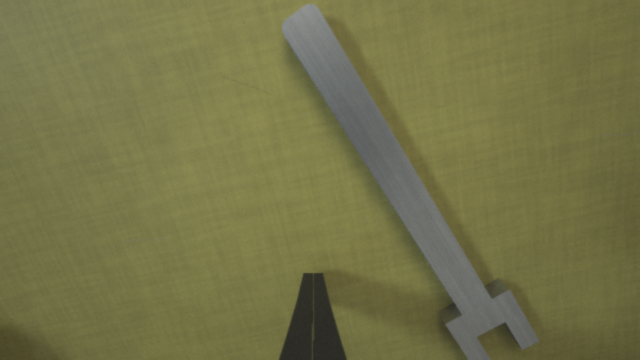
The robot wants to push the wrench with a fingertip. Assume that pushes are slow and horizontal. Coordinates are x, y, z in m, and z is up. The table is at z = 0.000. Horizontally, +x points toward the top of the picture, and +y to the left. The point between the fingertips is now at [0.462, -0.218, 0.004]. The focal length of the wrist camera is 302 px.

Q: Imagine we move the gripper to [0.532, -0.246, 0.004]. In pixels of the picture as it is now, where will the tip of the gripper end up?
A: [391, 111]

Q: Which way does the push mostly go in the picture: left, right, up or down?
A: up

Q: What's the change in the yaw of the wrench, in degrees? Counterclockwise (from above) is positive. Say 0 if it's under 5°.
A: -15

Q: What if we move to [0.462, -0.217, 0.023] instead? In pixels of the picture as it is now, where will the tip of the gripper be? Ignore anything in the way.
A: [311, 318]

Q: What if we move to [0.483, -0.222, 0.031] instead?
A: [326, 278]

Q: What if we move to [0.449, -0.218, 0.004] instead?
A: [313, 313]
